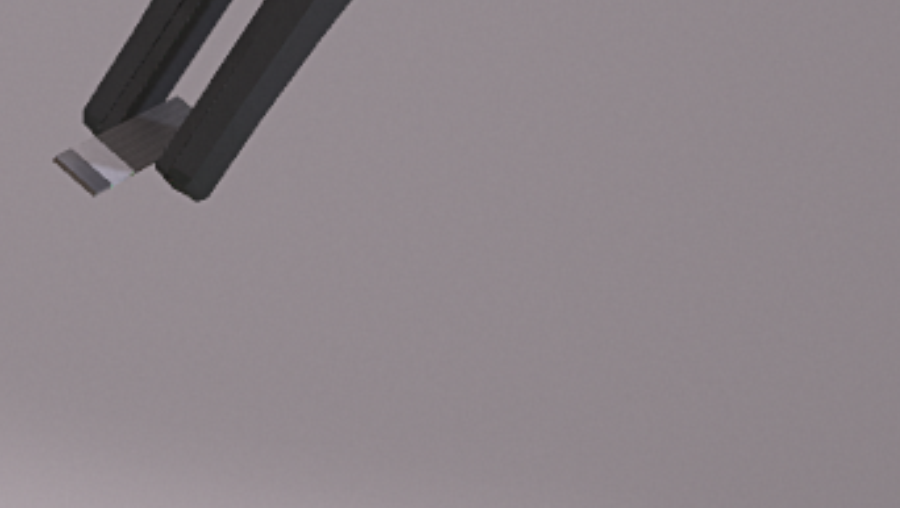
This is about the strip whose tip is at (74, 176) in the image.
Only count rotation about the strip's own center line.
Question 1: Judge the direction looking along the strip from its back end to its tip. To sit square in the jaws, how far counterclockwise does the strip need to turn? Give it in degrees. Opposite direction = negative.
-9

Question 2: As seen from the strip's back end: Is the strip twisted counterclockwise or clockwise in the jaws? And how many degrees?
Counterclockwise, 9°
